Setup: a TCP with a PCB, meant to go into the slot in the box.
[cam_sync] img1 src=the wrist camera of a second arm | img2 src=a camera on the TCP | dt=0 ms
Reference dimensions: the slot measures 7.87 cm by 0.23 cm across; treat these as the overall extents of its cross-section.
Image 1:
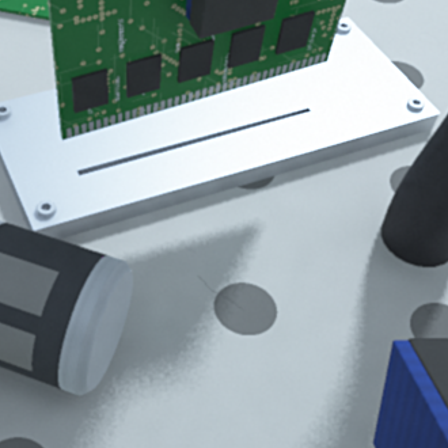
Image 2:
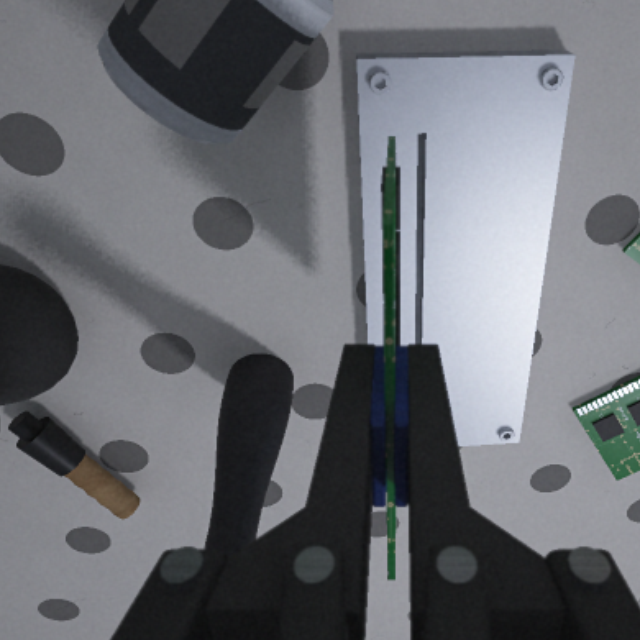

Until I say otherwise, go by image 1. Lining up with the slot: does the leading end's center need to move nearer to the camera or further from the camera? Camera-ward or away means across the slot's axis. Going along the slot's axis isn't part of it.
further

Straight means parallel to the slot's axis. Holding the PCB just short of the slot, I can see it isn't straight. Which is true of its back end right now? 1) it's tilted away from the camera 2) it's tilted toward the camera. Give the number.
2

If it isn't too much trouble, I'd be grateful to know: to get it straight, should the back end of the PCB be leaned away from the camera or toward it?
Away

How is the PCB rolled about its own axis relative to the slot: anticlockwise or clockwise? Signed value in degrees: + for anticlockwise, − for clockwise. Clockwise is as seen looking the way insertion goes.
-0.3

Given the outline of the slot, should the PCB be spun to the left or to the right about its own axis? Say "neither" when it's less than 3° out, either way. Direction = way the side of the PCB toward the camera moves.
neither
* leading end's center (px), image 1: [198, 98]
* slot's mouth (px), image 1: [198, 139]
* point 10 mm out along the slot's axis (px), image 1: [202, 115]
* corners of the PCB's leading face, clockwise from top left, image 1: [66, 134], [319, 60], [322, 64], [68, 139]
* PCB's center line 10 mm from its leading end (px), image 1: [202, 71]
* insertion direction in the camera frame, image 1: [-0.02, 0.63, 0.78]
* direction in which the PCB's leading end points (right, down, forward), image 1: [0.00, 0.55, 0.83]
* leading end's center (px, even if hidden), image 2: [393, 294]
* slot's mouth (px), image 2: [419, 264]
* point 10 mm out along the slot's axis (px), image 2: [423, 282]
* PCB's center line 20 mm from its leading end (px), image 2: [392, 341]
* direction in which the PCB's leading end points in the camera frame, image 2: [0.00, -0.46, 0.89]
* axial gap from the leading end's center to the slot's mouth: 27.0 mm
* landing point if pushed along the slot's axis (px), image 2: [386, 243]
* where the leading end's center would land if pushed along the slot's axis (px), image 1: [189, 168]
